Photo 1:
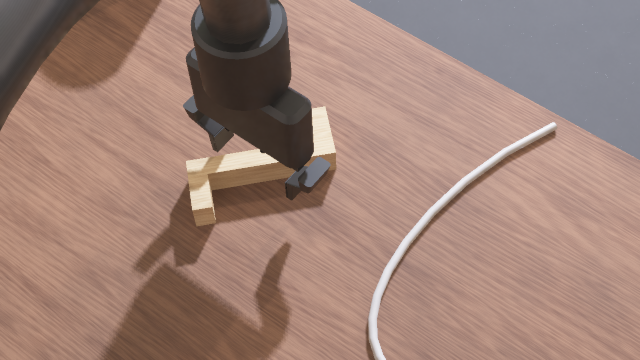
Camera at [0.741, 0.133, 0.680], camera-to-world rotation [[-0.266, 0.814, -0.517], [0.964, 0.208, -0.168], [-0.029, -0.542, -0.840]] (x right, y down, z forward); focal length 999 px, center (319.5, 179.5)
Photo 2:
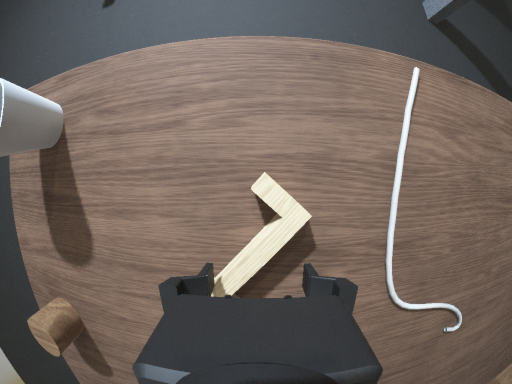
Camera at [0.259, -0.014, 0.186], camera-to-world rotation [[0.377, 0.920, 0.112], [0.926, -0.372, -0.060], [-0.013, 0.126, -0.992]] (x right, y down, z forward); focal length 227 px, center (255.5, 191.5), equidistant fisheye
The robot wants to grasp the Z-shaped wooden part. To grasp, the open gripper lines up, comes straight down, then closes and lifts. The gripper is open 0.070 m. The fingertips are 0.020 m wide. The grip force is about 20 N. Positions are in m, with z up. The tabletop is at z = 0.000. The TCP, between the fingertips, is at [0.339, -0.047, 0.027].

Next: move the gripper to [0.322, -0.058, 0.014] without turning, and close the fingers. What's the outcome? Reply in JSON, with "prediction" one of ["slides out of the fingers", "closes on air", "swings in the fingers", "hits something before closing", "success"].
{"prediction": "success"}

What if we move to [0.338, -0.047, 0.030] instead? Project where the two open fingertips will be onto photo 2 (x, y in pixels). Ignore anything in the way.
[213, 276] and [303, 276]

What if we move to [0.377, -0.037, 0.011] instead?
[245, 297] and [321, 295]

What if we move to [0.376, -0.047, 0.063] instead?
[228, 338] and [325, 336]

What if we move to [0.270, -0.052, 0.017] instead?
[175, 194] and [264, 195]
